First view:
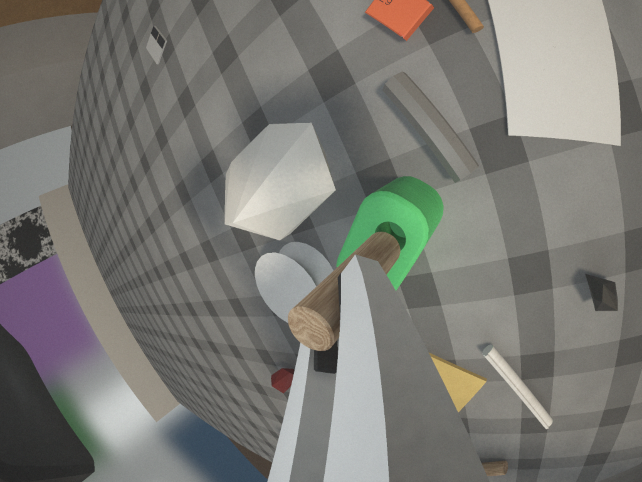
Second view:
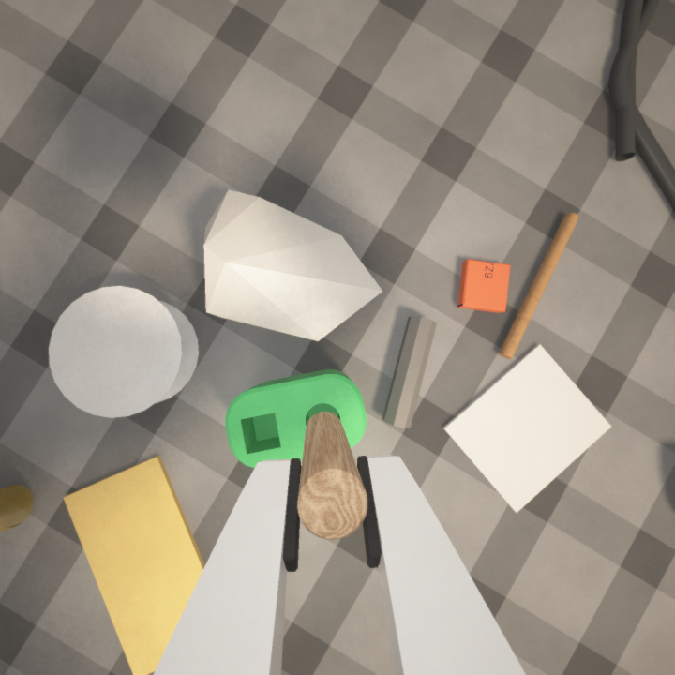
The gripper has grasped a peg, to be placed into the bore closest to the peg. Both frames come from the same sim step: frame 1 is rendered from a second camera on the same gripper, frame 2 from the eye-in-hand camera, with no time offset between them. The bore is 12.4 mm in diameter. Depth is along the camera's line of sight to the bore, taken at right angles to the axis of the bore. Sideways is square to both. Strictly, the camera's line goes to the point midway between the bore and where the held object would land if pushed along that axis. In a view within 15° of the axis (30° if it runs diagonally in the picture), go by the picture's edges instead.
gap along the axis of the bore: 9 mm

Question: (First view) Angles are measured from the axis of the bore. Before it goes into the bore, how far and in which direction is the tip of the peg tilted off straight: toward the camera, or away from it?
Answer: 2° away from the camera

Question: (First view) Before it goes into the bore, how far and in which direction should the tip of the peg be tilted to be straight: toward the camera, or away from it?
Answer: 2° toward the camera
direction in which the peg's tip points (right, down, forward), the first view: [0.53, -0.38, 0.76]
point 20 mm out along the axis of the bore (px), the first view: (366, 261)
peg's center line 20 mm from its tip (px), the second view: (326, 451)
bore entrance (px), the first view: (390, 237)
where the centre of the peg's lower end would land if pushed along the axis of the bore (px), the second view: (324, 423)
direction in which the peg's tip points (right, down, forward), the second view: [-0.05, 0.02, 1.00]
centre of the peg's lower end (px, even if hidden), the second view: (324, 430)

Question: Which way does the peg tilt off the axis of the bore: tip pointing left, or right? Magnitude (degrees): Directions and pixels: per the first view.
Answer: 1° left
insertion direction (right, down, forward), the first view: [0.56, -0.39, 0.73]

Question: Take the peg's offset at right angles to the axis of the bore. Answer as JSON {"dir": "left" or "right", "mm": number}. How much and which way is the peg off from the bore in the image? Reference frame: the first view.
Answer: {"dir": "right", "mm": 1}

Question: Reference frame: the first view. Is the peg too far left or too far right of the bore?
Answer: right
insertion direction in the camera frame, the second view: [-0.02, 0.04, 1.00]
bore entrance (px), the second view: (323, 420)
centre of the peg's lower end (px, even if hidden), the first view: (383, 248)
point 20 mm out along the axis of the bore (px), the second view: (322, 436)
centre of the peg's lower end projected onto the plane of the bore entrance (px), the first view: (392, 238)

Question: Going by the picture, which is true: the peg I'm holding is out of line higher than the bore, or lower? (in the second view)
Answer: lower
